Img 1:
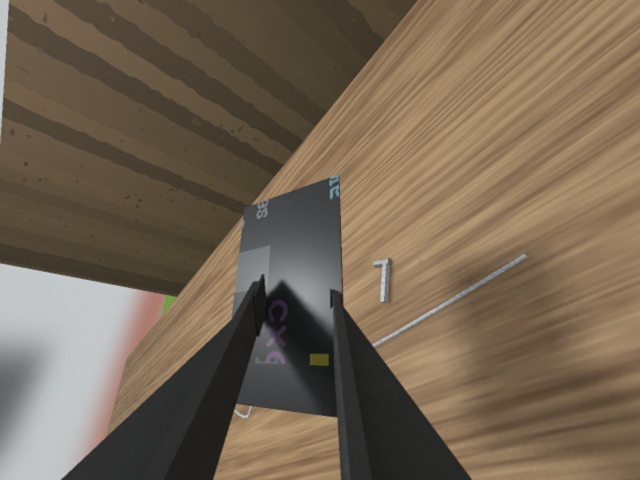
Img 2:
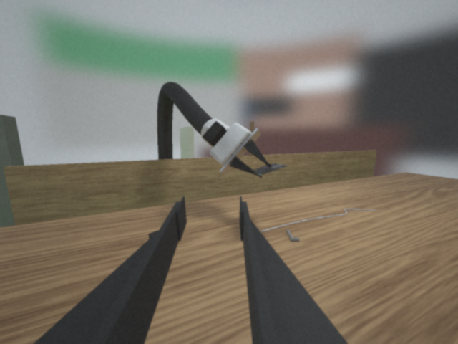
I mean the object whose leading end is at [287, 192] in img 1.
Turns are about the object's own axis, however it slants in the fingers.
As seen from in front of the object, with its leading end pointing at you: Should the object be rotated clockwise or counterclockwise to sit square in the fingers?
counterclockwise
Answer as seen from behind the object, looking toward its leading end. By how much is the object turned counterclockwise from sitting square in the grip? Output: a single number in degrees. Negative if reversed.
31.7
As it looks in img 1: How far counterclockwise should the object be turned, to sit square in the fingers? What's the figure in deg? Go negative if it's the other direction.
-31.7
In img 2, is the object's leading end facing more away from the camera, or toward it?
toward
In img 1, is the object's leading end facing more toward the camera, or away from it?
away
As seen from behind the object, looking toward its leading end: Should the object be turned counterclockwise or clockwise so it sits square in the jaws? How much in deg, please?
clockwise, 31.7°
